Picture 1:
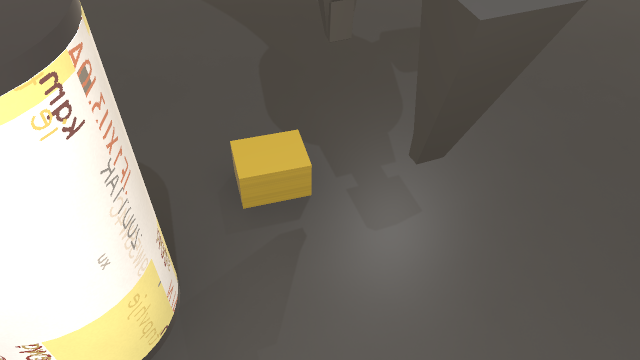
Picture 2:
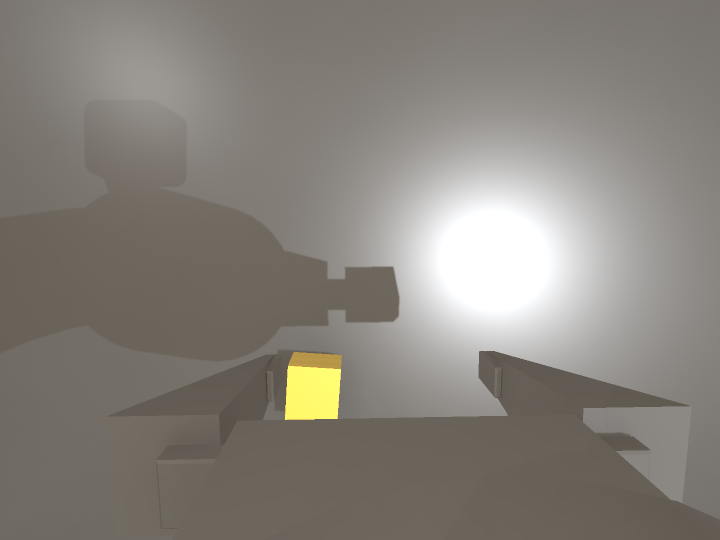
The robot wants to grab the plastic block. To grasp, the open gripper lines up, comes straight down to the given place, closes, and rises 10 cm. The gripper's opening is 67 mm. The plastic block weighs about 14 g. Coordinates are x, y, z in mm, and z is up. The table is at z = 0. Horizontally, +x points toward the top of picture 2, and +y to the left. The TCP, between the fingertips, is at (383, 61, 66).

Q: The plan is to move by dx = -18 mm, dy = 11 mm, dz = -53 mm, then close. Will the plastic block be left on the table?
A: Yes

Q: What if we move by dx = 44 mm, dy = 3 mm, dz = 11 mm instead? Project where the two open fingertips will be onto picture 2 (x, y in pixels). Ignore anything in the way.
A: (264, 240) and (485, 238)

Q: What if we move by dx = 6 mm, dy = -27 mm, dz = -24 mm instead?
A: (358, 330) and (526, 328)

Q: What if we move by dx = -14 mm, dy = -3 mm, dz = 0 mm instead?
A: (292, 406) and (486, 403)

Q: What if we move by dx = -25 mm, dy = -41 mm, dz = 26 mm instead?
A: (414, 482) and (642, 477)

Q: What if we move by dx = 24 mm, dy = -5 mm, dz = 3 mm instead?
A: (295, 297) and (499, 295)

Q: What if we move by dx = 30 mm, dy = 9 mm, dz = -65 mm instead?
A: (282, 259) and (421, 257)

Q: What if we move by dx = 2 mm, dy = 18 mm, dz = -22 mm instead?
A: (244, 342) and (416, 340)

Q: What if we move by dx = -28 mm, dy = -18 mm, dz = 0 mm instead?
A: (336, 443) and (527, 440)
